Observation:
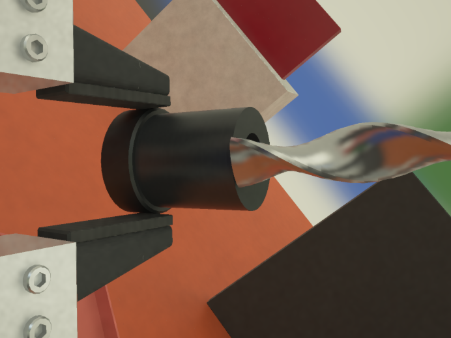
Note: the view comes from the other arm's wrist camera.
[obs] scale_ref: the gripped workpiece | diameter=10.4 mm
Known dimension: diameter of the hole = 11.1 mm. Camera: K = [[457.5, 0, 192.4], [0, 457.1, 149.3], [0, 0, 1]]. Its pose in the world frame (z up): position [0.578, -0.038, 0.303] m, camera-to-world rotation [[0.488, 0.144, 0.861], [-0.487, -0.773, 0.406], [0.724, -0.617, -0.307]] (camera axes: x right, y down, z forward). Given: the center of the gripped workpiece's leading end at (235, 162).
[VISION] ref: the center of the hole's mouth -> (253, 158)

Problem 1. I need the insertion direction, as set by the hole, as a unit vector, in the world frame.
[0.00, 0.60, -0.80]

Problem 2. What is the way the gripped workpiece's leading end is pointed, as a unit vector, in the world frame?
[-0.04, 0.55, -0.83]

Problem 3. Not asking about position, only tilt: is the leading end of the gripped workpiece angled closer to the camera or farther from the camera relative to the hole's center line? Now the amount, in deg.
closer, 3°

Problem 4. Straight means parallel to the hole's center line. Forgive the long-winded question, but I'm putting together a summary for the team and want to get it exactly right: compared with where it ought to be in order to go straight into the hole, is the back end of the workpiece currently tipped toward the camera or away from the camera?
Away

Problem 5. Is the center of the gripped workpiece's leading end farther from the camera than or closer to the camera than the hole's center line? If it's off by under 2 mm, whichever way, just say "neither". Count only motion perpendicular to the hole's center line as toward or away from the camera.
closer

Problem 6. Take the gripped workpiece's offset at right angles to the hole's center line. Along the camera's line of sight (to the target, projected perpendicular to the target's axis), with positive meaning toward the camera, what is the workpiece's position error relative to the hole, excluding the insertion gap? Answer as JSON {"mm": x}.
{"mm": 10}

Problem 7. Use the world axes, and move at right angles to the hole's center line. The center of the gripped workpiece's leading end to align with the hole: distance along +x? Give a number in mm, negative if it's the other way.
10

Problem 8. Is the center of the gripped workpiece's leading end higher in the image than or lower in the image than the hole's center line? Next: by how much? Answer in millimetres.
lower, 1 mm

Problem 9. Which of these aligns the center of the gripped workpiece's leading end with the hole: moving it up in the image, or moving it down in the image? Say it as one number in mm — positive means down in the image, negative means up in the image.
-1

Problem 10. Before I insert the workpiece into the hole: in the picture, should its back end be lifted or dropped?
Dropped

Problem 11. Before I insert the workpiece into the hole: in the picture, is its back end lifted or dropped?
Lifted

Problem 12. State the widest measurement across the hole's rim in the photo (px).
52 px

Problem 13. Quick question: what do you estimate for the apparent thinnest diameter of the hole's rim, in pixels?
19 px

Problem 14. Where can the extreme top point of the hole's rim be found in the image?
(252, 132)

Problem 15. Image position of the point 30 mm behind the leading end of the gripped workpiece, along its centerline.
(405, 149)

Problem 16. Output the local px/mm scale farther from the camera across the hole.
1.8

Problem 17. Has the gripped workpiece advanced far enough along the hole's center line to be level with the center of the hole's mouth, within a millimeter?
yes

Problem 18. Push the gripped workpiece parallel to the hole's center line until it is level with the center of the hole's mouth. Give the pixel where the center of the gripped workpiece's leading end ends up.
(234, 162)

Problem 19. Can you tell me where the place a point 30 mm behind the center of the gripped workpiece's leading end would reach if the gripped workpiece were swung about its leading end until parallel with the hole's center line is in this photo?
(405, 160)
